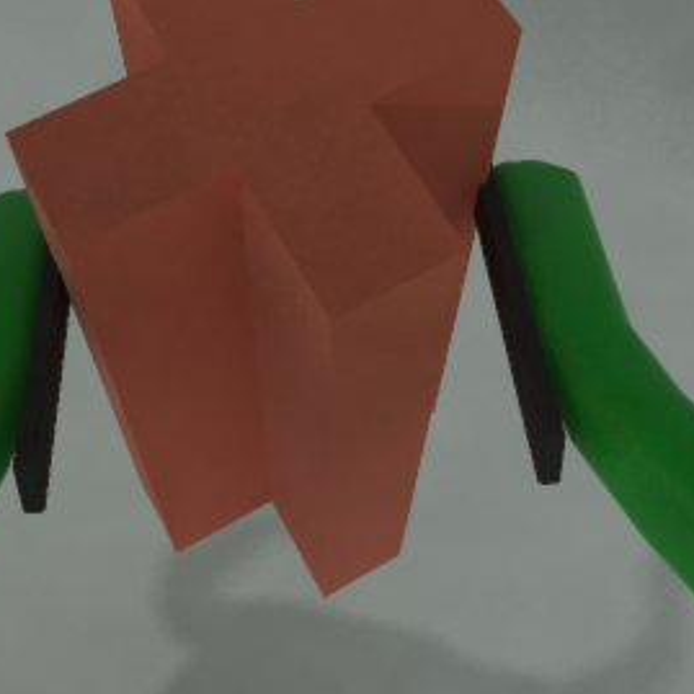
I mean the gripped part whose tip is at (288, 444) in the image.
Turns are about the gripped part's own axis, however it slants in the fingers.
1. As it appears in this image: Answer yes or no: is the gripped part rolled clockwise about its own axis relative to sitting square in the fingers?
no
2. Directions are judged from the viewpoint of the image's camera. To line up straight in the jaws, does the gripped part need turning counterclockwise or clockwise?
clockwise
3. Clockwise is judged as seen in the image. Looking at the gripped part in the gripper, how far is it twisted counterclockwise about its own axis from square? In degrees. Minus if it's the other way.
26
